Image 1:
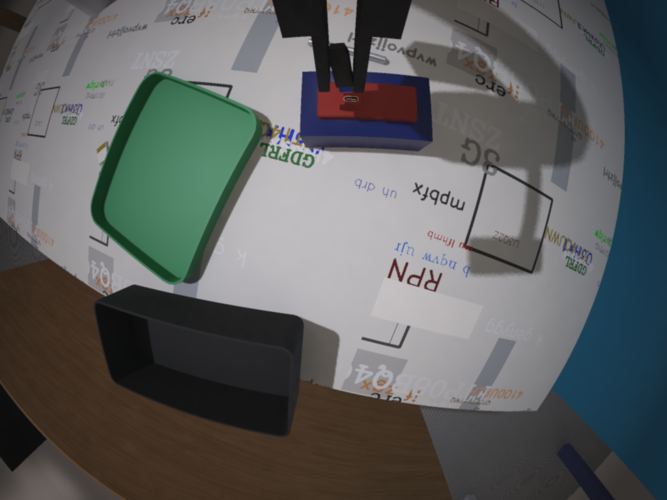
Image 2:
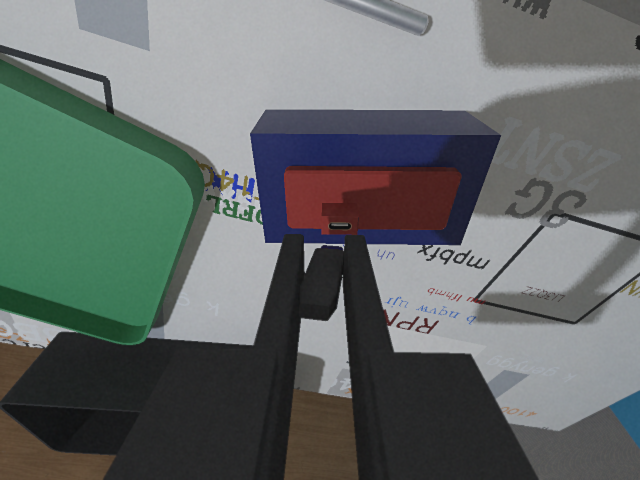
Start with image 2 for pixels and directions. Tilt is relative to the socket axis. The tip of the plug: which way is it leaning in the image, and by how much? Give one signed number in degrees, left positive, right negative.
-7°

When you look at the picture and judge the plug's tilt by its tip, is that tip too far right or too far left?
The tip is too far right.

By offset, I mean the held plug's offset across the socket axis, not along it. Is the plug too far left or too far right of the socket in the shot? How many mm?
Left, 3.4 mm

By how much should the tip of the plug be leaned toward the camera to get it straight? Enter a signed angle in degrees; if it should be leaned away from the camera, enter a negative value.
15°

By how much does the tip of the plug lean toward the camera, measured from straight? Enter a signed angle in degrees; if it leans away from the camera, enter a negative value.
-15°
